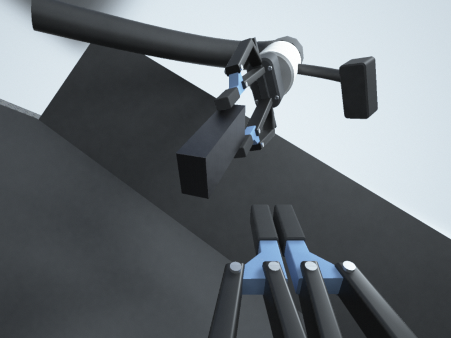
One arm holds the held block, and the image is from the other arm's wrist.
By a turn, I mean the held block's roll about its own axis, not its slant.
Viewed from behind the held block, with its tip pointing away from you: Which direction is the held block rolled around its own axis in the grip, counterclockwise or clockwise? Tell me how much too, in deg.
counterclockwise, 17 degrees

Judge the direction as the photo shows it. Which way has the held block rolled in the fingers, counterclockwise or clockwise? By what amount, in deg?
clockwise, 17 degrees

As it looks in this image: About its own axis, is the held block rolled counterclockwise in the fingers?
no
